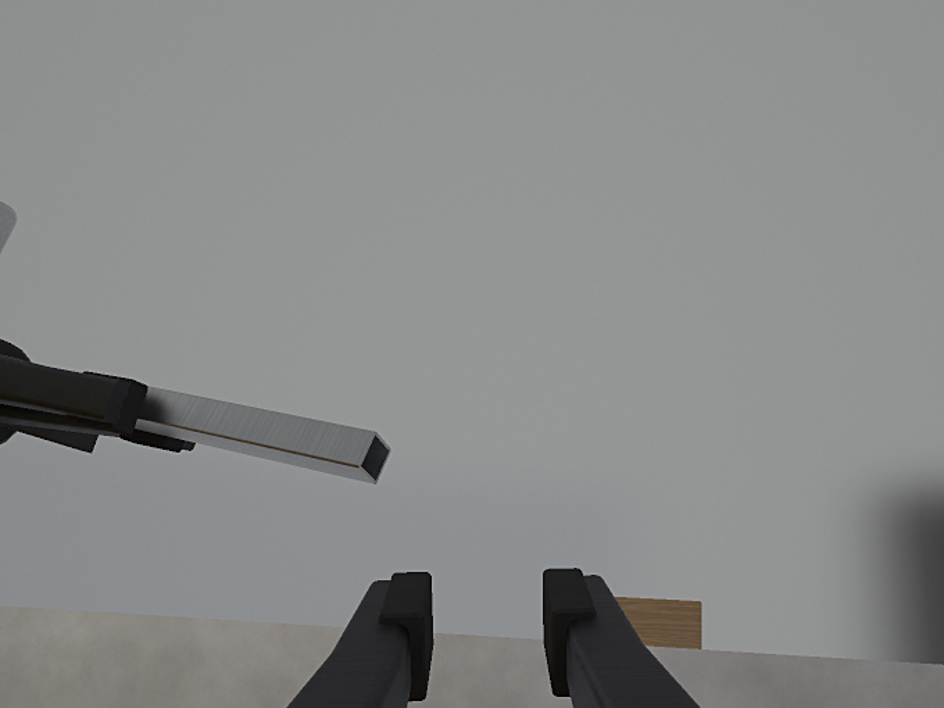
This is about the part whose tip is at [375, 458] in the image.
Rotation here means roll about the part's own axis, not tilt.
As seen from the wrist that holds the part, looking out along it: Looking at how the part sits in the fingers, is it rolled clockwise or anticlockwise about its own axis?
Anticlockwise
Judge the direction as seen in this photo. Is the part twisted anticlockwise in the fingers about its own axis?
No
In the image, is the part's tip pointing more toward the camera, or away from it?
Toward
